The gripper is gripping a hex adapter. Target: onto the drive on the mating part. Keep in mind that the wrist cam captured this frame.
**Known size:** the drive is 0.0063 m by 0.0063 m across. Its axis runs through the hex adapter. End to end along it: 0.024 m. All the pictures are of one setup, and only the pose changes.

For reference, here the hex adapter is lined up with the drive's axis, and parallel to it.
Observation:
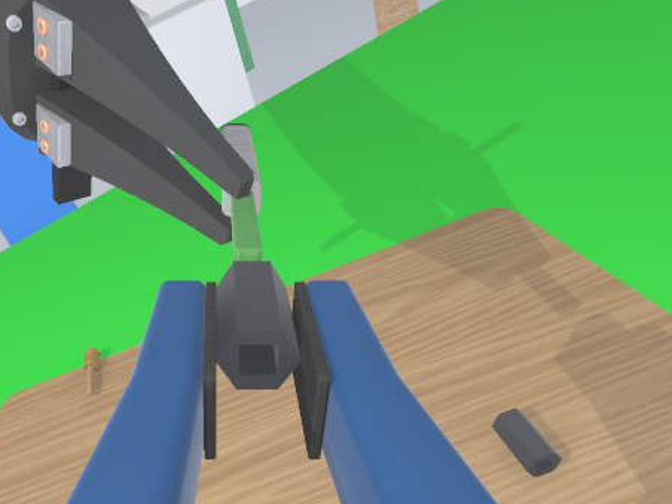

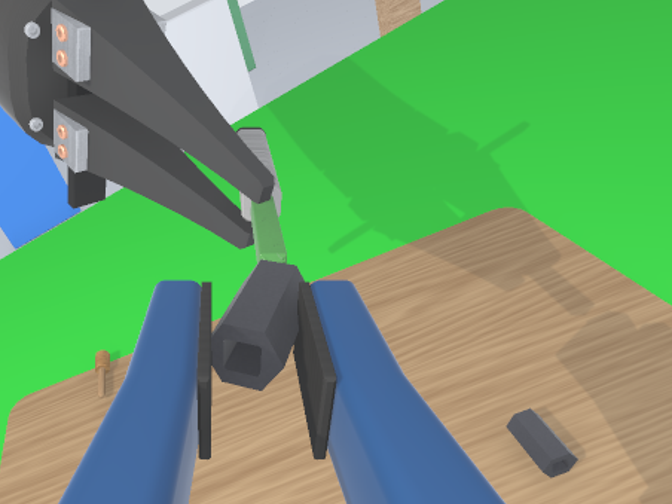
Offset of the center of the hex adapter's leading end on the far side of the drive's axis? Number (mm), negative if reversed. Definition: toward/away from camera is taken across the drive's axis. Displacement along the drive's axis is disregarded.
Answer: -1.6
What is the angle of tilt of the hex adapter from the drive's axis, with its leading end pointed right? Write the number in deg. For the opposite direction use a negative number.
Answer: 20
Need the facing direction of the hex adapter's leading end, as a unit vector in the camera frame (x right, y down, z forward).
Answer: [0.34, -0.48, 0.81]
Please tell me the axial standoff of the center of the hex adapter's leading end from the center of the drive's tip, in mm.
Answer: 11.4 mm

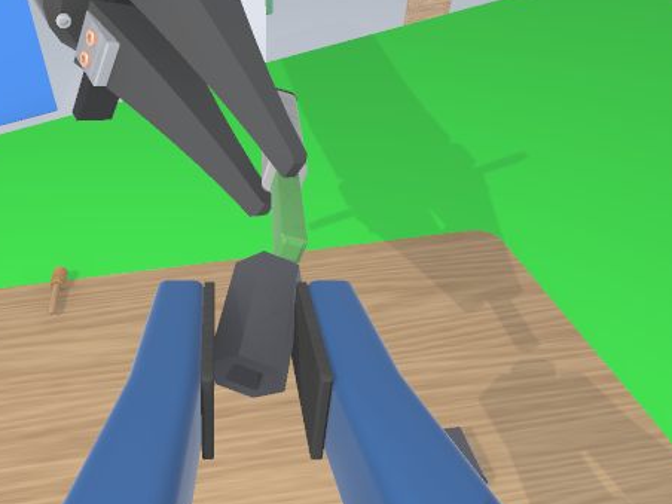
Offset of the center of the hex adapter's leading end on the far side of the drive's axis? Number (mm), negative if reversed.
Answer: -2.2
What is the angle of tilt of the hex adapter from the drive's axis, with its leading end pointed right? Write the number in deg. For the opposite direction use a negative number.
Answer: 11
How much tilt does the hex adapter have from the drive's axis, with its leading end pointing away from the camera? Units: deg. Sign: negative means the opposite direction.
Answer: -14
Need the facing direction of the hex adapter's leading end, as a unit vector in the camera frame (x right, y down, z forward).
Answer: [0.23, -0.76, 0.61]
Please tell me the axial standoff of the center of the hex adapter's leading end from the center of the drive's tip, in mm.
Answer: 11.4 mm

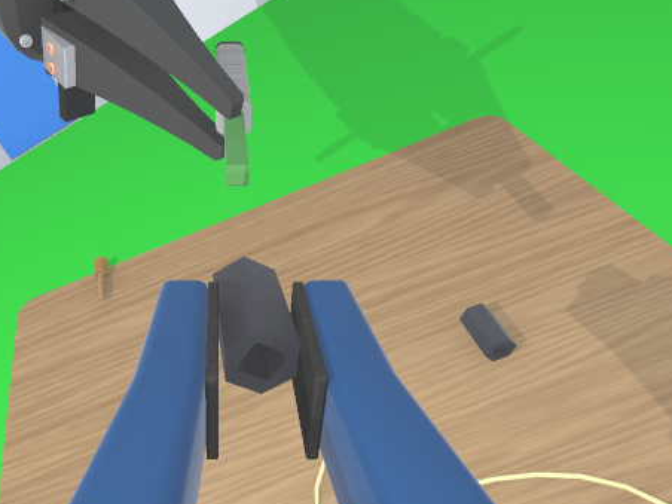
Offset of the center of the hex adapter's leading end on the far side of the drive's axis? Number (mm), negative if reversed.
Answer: 2.1
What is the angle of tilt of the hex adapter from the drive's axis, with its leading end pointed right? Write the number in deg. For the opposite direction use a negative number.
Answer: -6
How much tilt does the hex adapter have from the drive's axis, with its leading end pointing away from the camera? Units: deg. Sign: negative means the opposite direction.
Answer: 7
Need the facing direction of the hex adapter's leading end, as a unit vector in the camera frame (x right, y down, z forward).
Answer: [-0.09, -0.53, 0.85]
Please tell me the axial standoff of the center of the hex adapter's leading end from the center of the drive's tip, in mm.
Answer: 42.2 mm

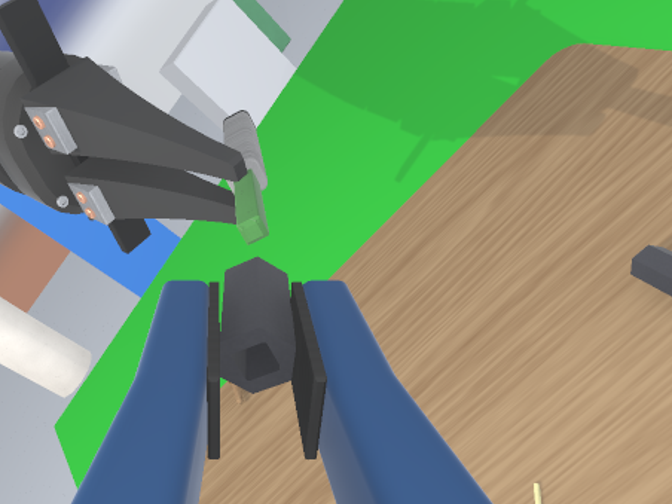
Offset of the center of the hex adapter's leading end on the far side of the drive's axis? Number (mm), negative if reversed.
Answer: 0.8
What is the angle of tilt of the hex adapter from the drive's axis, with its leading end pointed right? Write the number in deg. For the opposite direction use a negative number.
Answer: 3
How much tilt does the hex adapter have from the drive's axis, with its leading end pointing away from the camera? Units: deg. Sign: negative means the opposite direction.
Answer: -1
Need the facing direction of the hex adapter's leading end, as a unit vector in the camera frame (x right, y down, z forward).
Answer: [0.05, -0.52, 0.85]
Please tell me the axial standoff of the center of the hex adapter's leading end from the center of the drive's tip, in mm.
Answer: 24.5 mm

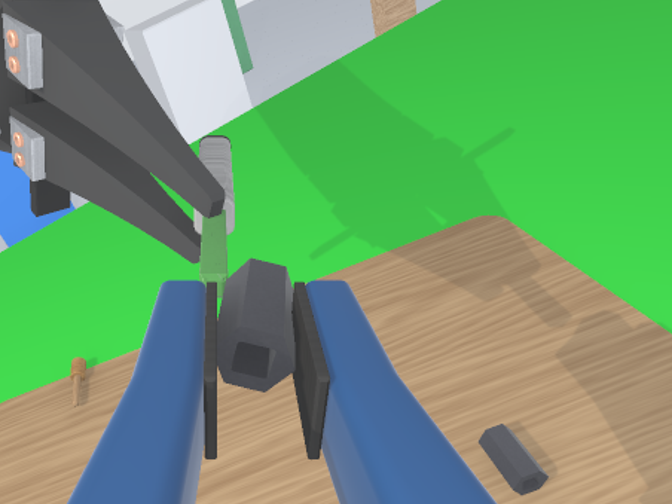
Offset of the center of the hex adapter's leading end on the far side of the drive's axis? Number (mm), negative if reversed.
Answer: -2.2
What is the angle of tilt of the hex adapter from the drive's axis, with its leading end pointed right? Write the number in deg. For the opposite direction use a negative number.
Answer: 7
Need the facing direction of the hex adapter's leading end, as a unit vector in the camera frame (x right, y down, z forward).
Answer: [0.13, -0.50, 0.86]
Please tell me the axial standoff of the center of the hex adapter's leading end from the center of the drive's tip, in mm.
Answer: 4.2 mm

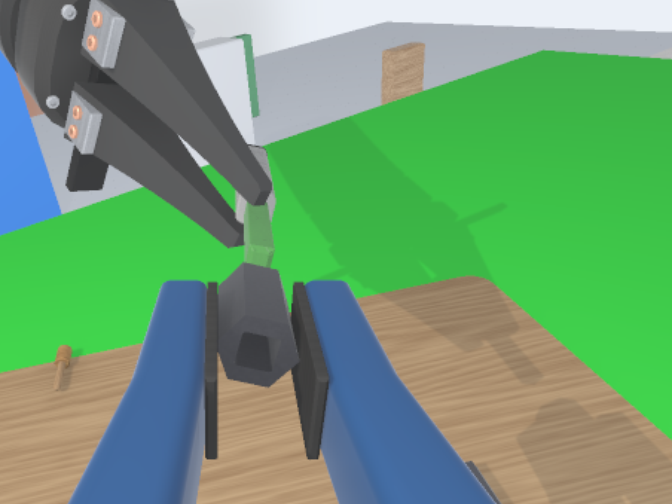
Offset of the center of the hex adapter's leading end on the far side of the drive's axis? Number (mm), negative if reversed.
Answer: -0.8
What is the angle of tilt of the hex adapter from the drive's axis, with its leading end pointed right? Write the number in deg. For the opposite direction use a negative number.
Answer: -1
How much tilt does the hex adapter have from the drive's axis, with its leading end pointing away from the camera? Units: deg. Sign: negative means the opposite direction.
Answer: 3
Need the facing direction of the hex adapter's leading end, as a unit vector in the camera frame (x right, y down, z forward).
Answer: [0.03, -0.39, 0.92]
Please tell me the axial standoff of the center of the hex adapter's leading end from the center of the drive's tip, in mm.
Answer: 18.5 mm
